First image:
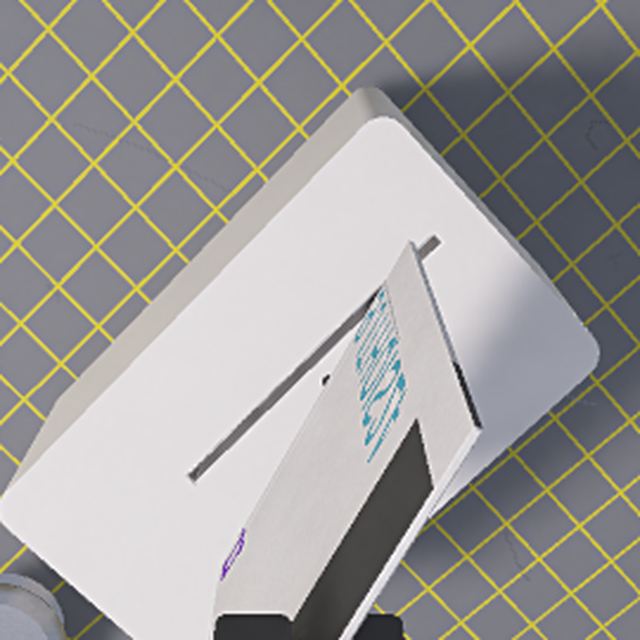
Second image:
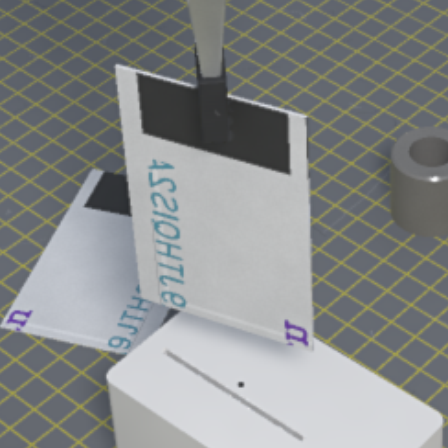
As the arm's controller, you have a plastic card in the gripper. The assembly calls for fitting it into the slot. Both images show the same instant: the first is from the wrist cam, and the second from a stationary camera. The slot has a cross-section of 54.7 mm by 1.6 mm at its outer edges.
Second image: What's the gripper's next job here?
Turn the plastic card 16.1° clockwise, as seen from its rear end. Then slide it straight in.
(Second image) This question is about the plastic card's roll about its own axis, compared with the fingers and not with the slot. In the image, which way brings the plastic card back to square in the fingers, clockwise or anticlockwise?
anticlockwise
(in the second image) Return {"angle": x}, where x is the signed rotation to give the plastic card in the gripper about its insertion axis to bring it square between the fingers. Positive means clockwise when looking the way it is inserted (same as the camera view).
{"angle": -29.3}
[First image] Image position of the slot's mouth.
(310,363)
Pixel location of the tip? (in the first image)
(312,413)
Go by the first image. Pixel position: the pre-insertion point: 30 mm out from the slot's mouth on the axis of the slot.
(310,417)
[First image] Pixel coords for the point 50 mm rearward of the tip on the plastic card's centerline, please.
(312,542)
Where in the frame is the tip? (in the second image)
(226,324)
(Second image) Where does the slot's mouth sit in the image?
(232,392)
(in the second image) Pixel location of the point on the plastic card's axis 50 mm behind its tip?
(216,194)
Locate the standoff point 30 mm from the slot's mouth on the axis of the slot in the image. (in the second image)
(226,322)
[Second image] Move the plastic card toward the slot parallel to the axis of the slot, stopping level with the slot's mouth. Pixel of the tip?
(231,392)
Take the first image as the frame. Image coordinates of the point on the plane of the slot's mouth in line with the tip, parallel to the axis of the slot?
(312,361)
